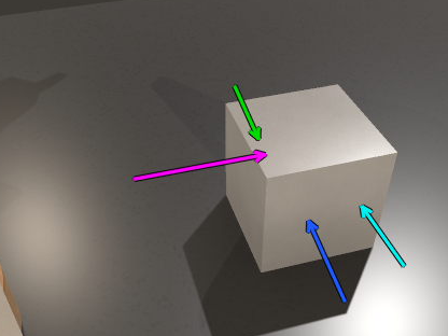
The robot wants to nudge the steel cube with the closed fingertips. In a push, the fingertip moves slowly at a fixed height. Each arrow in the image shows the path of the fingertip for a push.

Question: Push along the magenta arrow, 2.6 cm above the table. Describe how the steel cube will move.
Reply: It slides, and turns clockwise by about 30° (seen from above).
